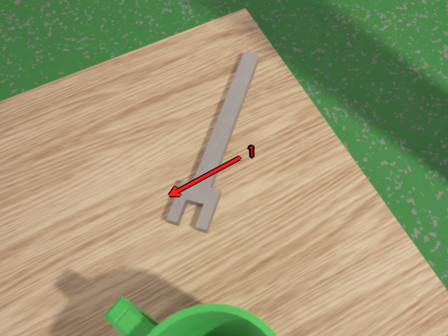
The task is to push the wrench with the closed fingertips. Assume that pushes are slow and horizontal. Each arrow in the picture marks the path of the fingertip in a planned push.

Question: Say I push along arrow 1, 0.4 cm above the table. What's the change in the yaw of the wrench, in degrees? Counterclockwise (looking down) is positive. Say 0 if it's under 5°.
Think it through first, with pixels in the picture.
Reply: The push goes from (239, 158) to (170, 194).
In the picture, it goes mostly left.
The center of mass is at (220, 138).
The push's line passes below the center of mass.
Pushing left, below the center of mass, turns it clockwise.
Answer: -20
